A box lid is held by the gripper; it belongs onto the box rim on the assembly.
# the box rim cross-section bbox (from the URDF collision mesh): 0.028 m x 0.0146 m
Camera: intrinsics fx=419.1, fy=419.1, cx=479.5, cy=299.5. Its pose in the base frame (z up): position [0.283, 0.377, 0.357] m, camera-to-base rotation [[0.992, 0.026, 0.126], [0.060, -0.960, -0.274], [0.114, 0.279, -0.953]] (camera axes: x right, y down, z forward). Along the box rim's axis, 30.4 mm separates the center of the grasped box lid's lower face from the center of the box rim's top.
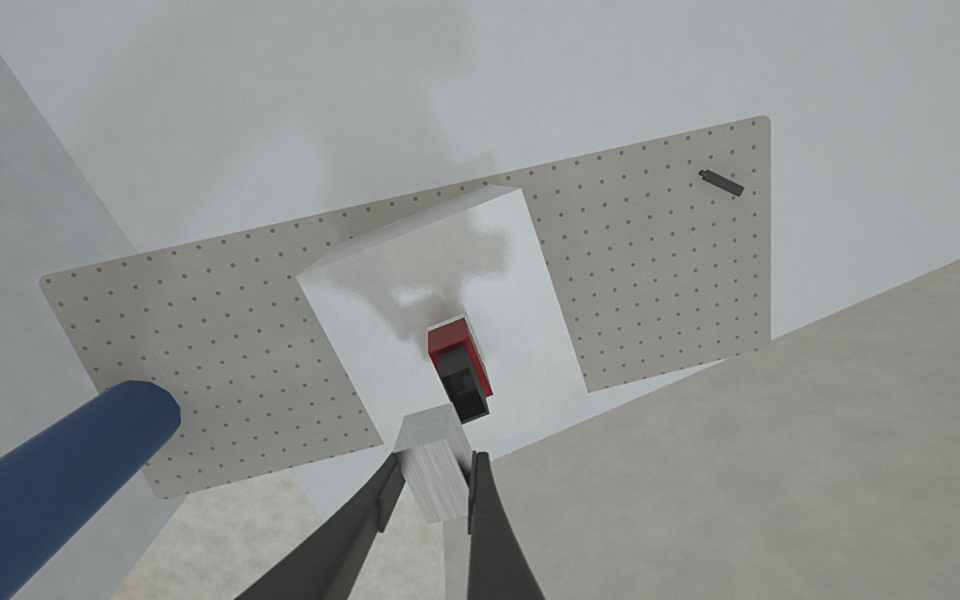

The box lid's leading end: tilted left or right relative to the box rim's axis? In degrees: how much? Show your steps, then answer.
Leading end at (443, 442)
20 mm back along its center line: (437, 480)
If it were straight, that would be at (444, 477)
The difference has a component of 8.1 px left
At about 2.92 px/mm, that's 8.1 / 2.92 = 2.8 mm
Its back end leans asin(2.8 / 20) = 8° that way, so its leading end points right
Final answer: right, 8°
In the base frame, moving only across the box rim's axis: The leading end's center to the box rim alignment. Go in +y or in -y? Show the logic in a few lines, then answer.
Move right ≈ 11.1 mm, along [0.99, 0.13, 0.00]
Move away from the camera ≈ -2.4 mm, along [0.13, -0.99, 0.00]
y: 11.1 × 0.13 + -2.4 × -0.99 = 3.8 mm
Final answer: +y
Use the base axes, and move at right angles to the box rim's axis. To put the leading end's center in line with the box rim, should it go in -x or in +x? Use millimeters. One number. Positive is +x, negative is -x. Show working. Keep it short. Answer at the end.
Move right ≈ 11.1 mm, along [0.99, 0.13, 0.00]
Move away from the camera ≈ -2.4 mm, along [0.13, -0.99, 0.00]
x: 11.1 × 0.99 + -2.4 × 0.13 = 10.7 mm
Final answer: 10.7
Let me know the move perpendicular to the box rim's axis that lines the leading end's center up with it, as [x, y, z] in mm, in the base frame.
[10.7, 3.8, 0.0]
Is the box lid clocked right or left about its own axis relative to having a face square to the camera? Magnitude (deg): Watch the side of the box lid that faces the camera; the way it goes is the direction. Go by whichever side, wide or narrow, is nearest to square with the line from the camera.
left, 28°
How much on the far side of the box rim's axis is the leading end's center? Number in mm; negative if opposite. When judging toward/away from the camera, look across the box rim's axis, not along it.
2.4
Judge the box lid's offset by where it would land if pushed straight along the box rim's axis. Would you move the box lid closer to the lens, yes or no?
Yes
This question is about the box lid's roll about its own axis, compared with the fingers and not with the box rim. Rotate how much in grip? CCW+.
-19°
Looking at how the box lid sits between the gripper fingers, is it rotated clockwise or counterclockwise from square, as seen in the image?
Counterclockwise
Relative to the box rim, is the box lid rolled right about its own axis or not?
yes
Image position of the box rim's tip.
(464, 395)
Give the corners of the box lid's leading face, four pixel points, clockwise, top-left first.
(404, 415), (452, 401), (479, 469), (434, 480)
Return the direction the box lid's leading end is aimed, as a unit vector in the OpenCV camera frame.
[0.02, -0.33, 0.94]
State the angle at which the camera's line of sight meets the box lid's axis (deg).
39°
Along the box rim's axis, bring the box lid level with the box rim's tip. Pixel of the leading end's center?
(441, 402)
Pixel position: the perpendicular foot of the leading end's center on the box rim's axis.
(470, 433)
